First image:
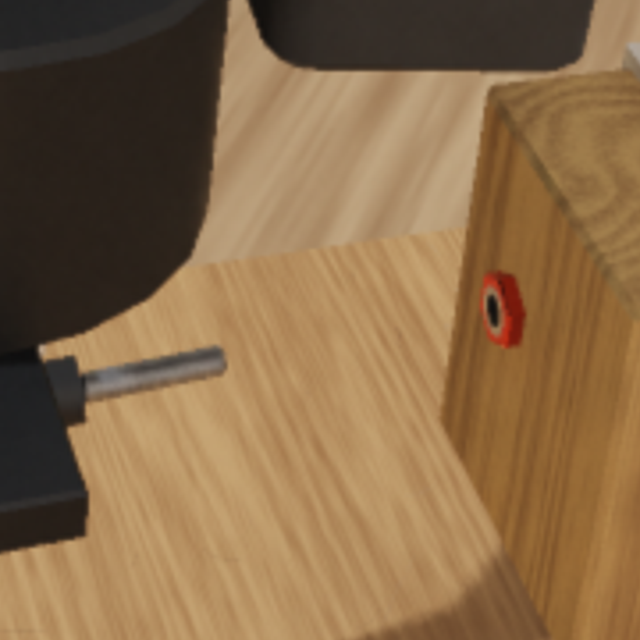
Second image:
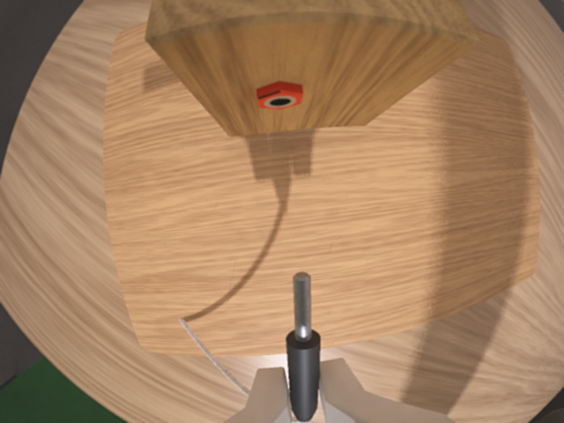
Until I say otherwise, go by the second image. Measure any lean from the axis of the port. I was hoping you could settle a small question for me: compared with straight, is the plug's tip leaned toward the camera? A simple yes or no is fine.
Yes

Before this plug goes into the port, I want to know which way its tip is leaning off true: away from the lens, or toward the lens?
Toward the lens

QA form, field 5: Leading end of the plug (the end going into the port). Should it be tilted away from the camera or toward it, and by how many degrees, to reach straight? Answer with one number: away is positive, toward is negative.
6°

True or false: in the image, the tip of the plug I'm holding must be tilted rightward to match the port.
False

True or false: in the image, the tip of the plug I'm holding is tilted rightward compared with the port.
True

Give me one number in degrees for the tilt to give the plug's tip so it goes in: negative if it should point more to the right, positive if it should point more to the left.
+4°
